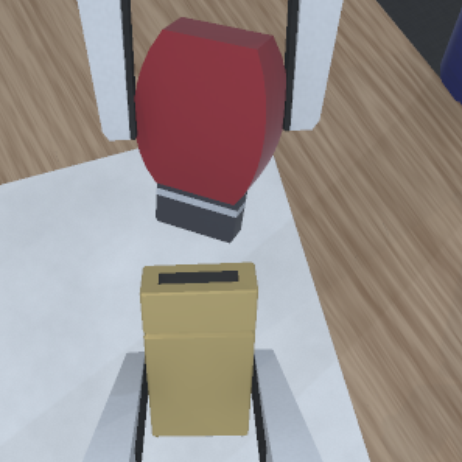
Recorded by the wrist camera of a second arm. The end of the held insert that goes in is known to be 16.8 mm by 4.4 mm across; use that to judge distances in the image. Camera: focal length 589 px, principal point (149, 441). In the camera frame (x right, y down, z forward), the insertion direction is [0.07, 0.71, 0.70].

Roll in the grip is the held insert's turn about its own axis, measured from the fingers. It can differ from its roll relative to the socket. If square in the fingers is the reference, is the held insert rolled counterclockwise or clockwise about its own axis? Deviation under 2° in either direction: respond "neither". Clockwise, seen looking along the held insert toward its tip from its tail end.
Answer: clockwise
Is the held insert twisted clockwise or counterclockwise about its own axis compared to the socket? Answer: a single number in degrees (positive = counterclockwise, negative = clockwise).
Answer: -24
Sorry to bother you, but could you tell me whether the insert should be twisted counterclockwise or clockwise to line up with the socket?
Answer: Counterclockwise
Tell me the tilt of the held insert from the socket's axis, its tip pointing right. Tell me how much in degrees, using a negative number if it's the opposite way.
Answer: -6
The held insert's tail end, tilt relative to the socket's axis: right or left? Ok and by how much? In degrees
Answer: right, 6°
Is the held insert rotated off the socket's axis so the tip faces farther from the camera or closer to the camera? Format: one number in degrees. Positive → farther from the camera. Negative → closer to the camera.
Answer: 6
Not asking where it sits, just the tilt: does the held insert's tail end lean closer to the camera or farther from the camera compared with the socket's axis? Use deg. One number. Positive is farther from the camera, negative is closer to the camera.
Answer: -6
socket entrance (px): (198, 277)
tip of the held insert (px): (197, 227)
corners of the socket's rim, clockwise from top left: (159, 273), (237, 270), (239, 281), (158, 284)
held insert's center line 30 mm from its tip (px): (215, 58)
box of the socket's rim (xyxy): [158, 270, 239, 284]
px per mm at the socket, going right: 4.7
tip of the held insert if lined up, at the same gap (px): (197, 227)
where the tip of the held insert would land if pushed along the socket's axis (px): (198, 277)
